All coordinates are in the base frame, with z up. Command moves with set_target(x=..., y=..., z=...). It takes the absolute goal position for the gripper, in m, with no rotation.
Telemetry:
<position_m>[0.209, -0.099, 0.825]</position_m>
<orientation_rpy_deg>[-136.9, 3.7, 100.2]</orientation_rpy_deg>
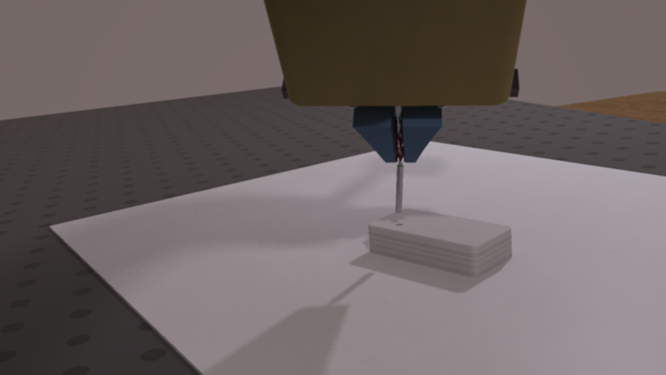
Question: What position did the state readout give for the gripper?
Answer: [0.209, -0.099, 0.825]

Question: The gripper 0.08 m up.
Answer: set_target(x=0.209, y=-0.099, z=0.905)
